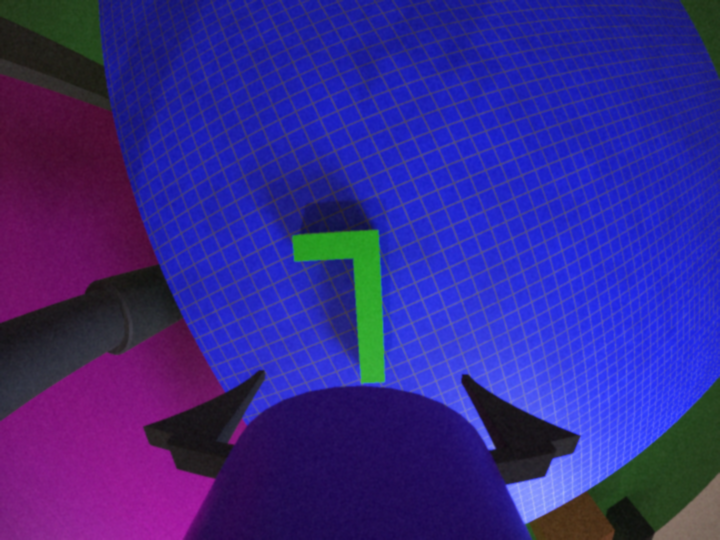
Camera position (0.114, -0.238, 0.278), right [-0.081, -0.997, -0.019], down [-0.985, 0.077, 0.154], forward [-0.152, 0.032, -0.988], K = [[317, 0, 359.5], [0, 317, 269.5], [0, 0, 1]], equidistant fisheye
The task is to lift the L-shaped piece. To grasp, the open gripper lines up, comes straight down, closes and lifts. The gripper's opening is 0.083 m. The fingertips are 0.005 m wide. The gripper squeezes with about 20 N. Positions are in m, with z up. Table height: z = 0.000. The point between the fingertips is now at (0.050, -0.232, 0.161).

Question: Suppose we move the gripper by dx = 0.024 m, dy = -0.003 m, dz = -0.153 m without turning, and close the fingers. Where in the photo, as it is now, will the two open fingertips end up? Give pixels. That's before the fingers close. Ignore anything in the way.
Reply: (318, 266) and (414, 268)

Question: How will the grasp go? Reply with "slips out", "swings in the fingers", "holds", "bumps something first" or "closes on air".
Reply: holds
